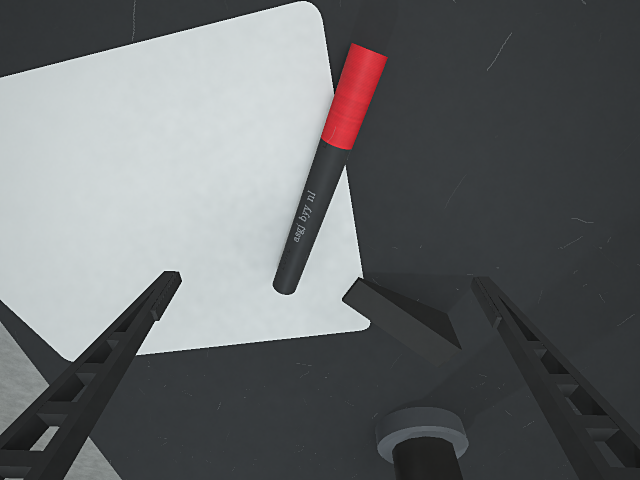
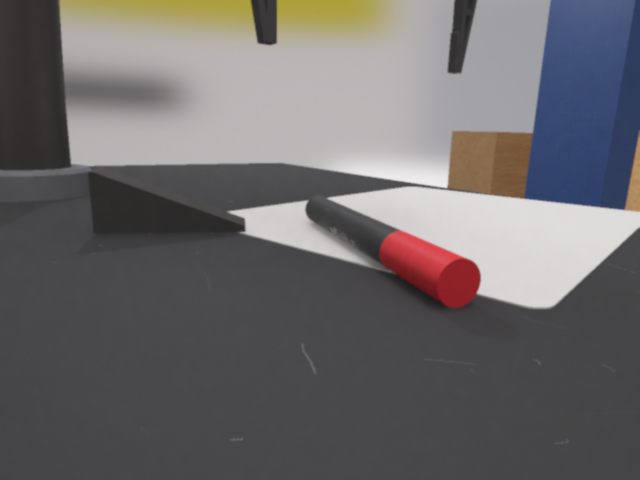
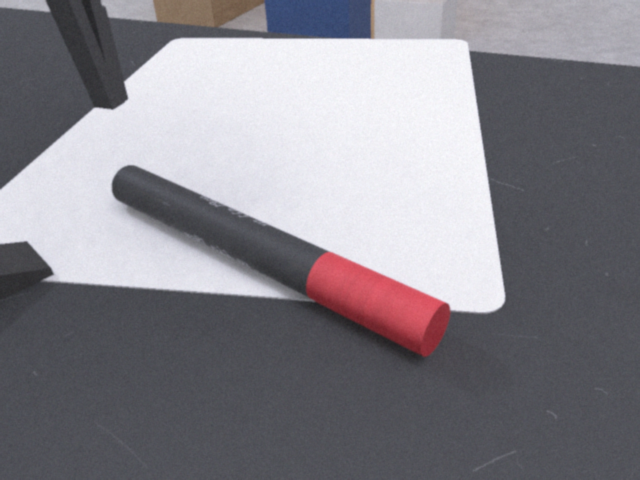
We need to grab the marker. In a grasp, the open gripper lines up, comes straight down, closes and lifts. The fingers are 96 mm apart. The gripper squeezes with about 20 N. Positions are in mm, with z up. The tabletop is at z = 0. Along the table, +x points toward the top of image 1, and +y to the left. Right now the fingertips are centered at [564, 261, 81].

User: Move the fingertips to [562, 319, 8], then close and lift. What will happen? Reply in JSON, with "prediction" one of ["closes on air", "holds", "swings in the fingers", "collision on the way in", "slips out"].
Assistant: {"prediction": "collision on the way in"}
